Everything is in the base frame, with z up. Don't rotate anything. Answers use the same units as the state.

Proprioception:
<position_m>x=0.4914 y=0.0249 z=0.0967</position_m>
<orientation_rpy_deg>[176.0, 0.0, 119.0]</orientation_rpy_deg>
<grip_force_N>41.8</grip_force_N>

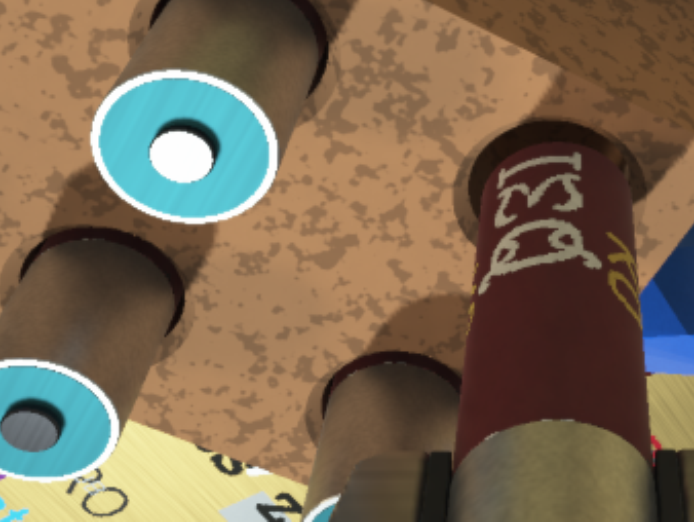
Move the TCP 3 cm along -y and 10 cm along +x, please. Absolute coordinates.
x=0.5914 y=-0.0051 z=0.0967

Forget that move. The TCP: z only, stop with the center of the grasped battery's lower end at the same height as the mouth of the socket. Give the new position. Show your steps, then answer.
Now at x=0.4914 y=0.0249 z=0.0967
Move by x=0.0000 y=0.0000 z=-0.0012
x: 0.4914 + 0.0000 = 0.4914
y: 0.0249 + 0.0000 = 0.0249
z: 0.0967 - 0.0012 = 0.0955
Answer: x=0.4914 y=0.0249 z=0.0955
